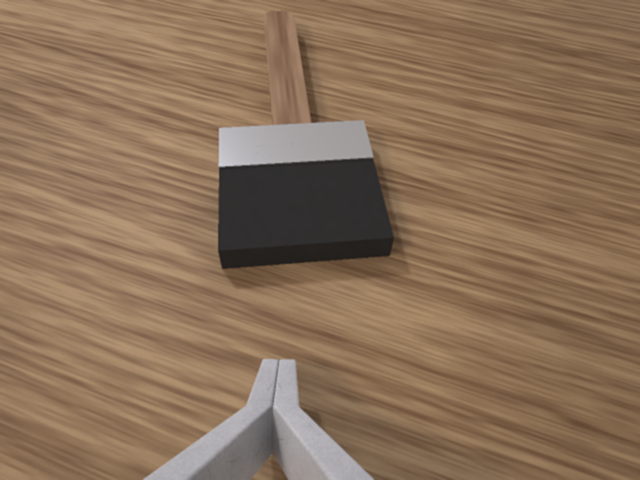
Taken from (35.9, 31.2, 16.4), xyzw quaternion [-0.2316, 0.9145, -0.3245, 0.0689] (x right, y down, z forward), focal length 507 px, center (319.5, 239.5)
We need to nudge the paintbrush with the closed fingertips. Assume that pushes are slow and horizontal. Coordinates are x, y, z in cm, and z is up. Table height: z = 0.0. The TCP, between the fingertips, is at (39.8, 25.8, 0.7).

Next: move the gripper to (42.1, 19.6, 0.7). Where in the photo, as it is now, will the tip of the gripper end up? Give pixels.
(310, 228)

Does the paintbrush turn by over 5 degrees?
No.

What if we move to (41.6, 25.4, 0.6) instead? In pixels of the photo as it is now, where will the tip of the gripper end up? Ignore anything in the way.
(240, 350)

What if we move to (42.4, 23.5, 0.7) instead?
(249, 296)
